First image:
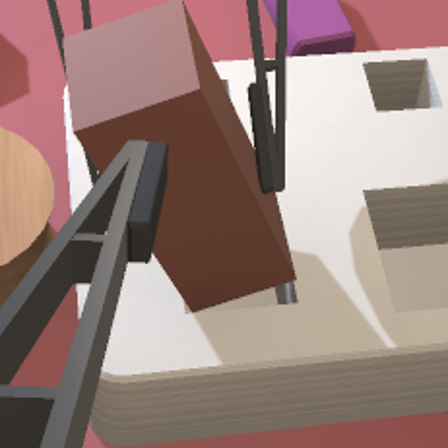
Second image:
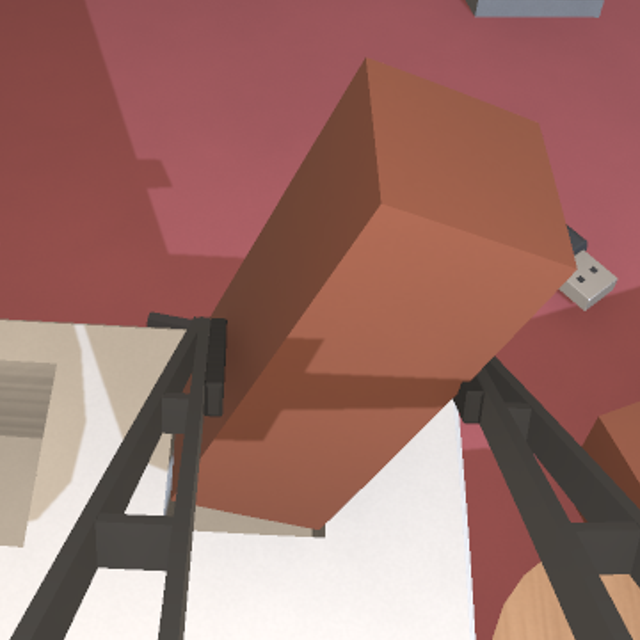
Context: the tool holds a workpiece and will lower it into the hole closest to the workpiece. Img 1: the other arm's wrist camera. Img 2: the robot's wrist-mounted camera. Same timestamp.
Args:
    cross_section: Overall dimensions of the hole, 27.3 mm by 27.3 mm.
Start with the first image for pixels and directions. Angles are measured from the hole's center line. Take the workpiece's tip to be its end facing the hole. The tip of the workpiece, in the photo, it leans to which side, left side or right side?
right
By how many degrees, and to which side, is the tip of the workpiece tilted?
19° to the right
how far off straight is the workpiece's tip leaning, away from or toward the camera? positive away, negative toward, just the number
+4°
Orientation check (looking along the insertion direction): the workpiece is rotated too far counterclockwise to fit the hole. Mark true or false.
True
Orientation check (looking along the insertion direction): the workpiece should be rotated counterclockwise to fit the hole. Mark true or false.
False
